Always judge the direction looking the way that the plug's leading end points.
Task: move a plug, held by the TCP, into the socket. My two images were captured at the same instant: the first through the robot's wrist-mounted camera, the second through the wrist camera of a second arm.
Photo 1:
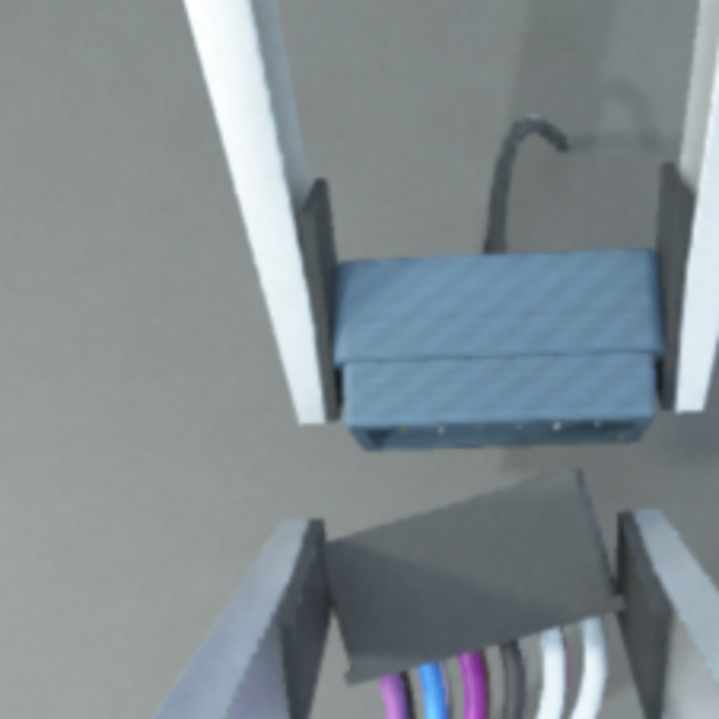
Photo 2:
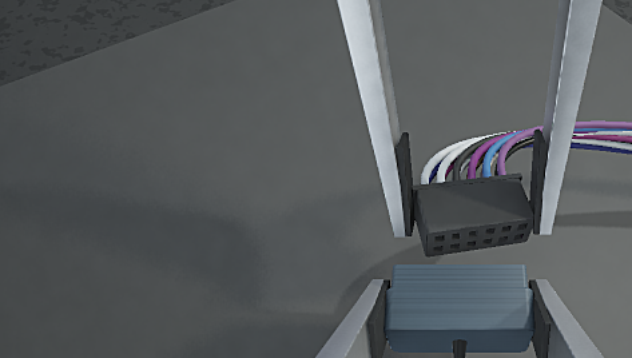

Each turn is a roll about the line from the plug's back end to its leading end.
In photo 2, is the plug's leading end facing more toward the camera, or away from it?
toward
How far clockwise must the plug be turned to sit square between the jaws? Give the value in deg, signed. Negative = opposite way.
9
